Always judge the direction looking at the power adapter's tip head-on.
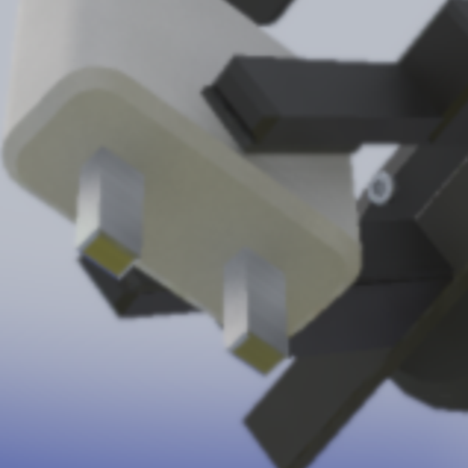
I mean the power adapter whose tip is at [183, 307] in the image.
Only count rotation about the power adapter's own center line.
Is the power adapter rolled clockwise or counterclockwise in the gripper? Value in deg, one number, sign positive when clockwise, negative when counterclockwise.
+7
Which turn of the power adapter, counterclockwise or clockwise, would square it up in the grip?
counterclockwise
